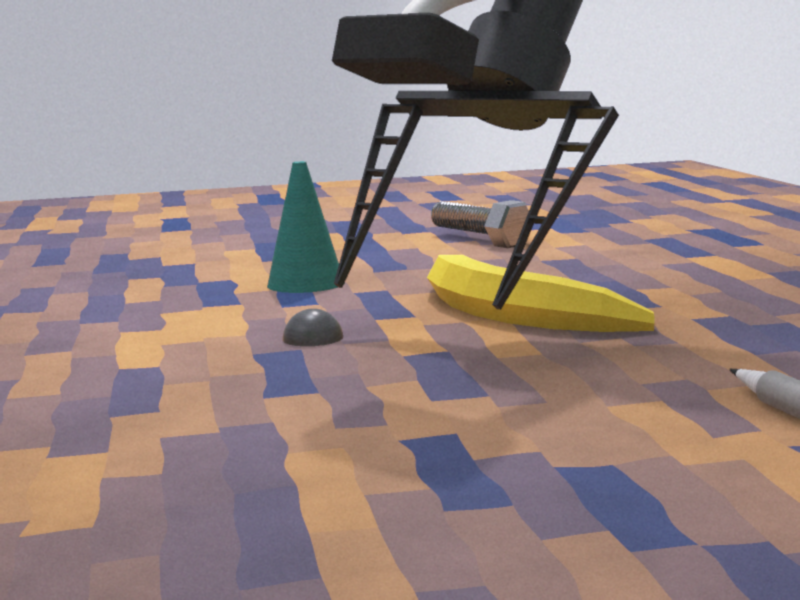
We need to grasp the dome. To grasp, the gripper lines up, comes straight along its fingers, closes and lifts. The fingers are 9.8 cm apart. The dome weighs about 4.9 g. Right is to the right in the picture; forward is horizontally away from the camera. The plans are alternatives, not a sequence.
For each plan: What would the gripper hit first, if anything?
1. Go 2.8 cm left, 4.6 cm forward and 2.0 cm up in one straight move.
Nothing
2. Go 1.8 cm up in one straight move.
Nothing
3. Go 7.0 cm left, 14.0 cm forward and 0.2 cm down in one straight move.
The plastic cone
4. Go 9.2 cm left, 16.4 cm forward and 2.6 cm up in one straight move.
Nothing
